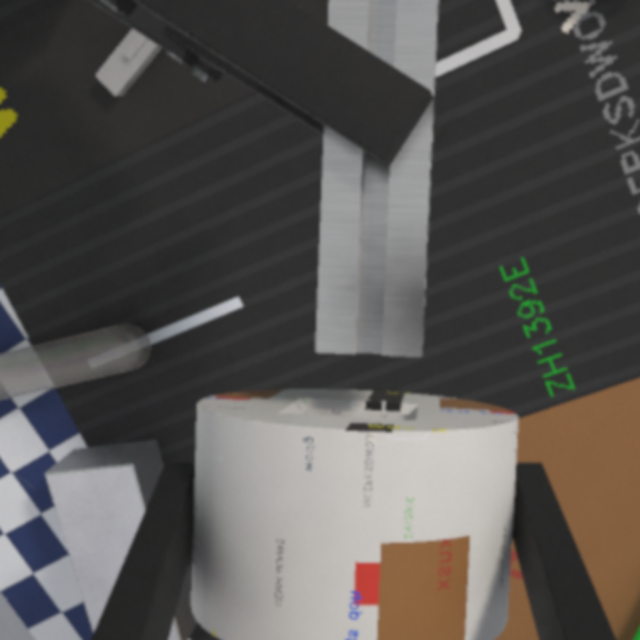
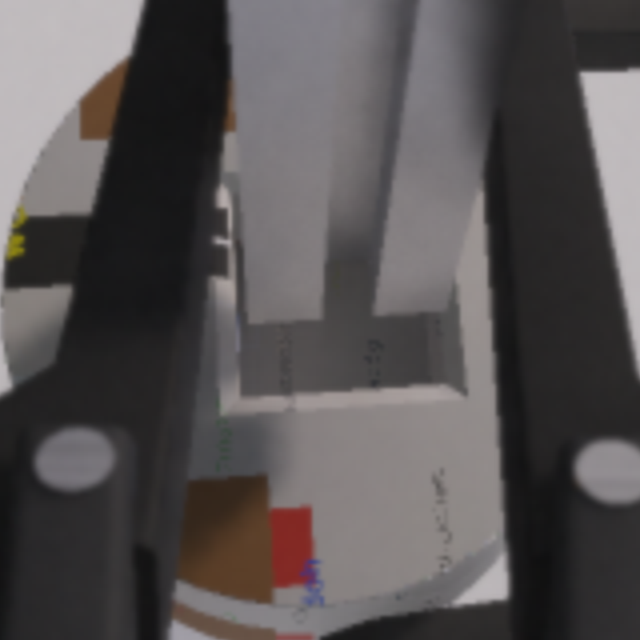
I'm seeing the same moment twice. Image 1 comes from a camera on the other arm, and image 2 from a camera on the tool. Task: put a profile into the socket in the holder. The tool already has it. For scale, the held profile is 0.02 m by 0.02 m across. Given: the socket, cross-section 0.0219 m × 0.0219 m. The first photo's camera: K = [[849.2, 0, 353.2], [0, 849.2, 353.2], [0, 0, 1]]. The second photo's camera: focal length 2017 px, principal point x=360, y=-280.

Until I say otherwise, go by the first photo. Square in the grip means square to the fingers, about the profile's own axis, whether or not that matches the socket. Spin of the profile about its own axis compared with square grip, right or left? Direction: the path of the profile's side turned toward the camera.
Right
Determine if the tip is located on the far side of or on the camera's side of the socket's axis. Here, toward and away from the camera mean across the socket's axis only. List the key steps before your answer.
The first photo: tip at x=371, y=351, socket at x=353, y=408
The second photo: tip at x=340, y=219, socket at x=336, y=282
Let g be the gap along the axis, d the offset away from the first photo's camera, and s the offset to the right in the first photo
s ≈ 3.3 mm
In the first photo it looks 11.4 mm out along the axis: 0.99 g + 0.12 d = 11.4
In the second photo it looks -0.1 mm across the axis (right is positive): -0.97 d - 0.23 s = -0.1
Solving: g = 11.6 mm, d = -0.7 mm
=> Camera's side
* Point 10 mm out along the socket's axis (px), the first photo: x=355, y=358
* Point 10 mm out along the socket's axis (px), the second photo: x=338, y=256
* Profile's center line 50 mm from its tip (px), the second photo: x=355, y=37
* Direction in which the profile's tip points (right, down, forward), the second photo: [-0.03, 0.51, 0.86]
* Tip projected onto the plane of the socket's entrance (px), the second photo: x=337, y=251
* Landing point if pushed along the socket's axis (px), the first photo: x=369, y=409
